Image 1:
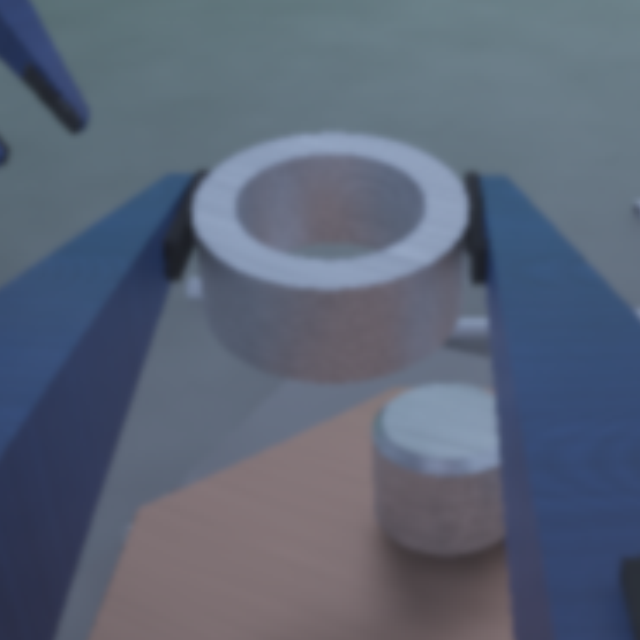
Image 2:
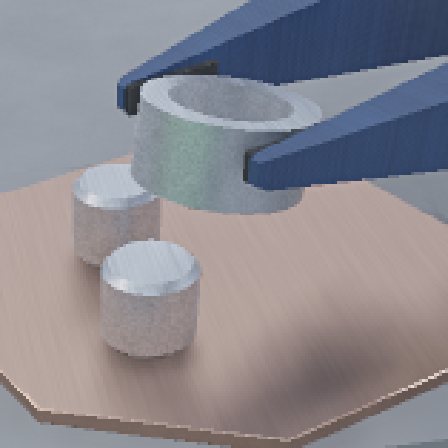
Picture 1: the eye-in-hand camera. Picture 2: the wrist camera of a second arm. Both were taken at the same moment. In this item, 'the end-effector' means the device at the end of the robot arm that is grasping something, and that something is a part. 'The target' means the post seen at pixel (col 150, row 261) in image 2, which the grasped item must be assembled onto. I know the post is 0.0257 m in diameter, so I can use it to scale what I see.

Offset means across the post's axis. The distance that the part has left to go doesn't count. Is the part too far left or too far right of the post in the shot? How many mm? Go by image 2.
Right, 14.7 mm
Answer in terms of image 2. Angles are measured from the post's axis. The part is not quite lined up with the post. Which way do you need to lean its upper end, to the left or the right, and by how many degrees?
To the left, 6°
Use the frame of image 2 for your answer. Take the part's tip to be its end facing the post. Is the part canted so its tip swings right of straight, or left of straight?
Left
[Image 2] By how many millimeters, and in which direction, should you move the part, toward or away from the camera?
11.2 mm away from the camera
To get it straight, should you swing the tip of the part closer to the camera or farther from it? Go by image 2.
farther
